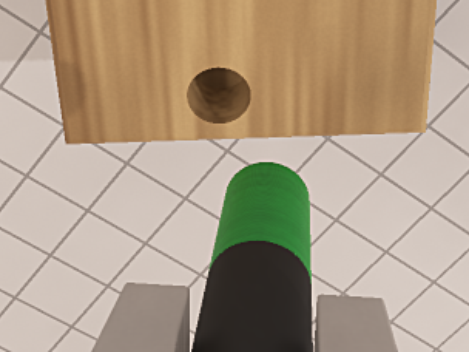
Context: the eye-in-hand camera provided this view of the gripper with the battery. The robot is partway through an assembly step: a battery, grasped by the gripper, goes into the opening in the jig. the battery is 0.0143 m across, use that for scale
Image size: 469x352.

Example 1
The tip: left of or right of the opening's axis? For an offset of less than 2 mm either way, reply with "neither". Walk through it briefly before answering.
Tip at (267, 199), opening at (218, 96)
Gap along the axis ≈ 43.4 mm
Pushed straight in, it lands at (260, 76)
Its miss has a component of 41.4 px right
Scale that way ≈ 4.26 px/mm
Offset = 41.4 / 4.26 = 9.7 mm
Answer: Right
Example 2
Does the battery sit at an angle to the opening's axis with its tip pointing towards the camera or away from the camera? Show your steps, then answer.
If it were straight, the battery would be seen about 39° from end-on
It's seen about 32° from end-on
Its rear end leans 39 - 32 = 7° towards the camera, so its tip points away from the camera
Answer: Away
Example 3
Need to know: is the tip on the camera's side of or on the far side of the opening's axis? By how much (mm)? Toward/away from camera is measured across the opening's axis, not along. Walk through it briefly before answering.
Tip at (267, 199), opening at (218, 96)
Gap along the axis ≈ 43.4 mm
Pushed straight in, it lands at (260, 76)
Its miss has a component of 20.0 px towards the camera
Scale that way ≈ 3.77 px/mm
Offset = 20.0 / 3.77 = 5.3 mm
Answer: 5.3 mm to the camera's side
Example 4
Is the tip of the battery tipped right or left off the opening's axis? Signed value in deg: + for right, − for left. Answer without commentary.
+5
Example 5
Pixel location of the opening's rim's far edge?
(219, 123)
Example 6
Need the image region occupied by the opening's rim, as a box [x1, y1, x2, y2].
[186, 67, 250, 123]
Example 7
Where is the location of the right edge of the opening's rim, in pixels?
(250, 96)
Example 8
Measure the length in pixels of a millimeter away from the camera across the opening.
3.7
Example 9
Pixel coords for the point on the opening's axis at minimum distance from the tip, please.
(210, 225)
